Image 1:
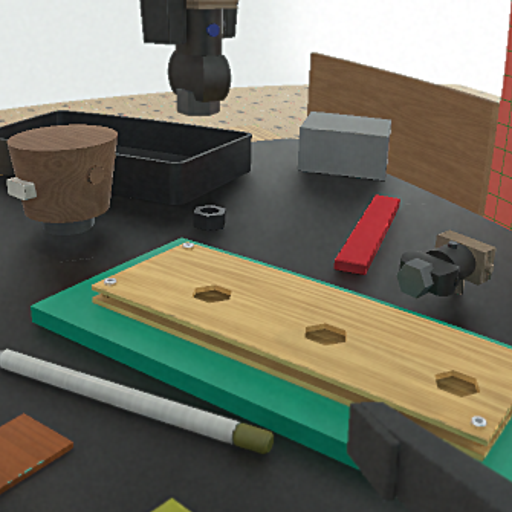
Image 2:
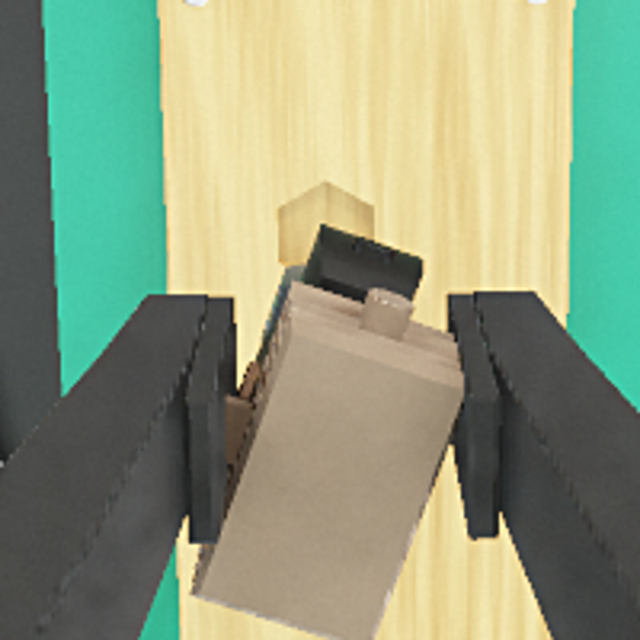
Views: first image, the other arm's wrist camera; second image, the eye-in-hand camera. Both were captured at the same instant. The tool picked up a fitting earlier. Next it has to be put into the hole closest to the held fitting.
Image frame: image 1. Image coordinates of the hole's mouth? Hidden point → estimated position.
(212, 293)
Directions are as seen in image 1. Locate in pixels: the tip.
(198, 112)
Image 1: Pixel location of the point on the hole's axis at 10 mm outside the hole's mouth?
(212, 270)
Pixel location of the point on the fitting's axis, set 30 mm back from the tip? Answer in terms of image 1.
(198, 30)
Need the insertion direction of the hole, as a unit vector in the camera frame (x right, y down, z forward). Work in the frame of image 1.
[0.01, 0.85, 0.53]
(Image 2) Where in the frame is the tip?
(332, 317)
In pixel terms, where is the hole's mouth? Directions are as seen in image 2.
(326, 235)
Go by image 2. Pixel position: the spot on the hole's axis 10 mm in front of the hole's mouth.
(326, 251)
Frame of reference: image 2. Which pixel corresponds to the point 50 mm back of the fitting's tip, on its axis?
(330, 492)
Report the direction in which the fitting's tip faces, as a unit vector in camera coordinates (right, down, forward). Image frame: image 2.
[-0.03, -0.23, 0.97]
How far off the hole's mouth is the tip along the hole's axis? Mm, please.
70 mm
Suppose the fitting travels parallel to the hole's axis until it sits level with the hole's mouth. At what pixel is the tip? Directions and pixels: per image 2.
(333, 182)
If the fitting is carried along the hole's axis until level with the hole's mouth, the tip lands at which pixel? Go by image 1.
(197, 287)
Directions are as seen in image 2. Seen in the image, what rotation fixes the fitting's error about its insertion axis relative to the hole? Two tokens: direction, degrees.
anticlockwise 20.0
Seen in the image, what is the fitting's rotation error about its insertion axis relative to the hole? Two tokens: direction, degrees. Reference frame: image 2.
clockwise 20.0
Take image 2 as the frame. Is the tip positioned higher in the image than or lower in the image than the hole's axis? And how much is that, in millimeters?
Higher, 8 mm
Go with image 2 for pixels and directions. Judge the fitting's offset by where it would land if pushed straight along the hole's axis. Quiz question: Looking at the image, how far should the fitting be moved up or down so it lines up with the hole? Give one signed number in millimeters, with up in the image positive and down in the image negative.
-8 mm
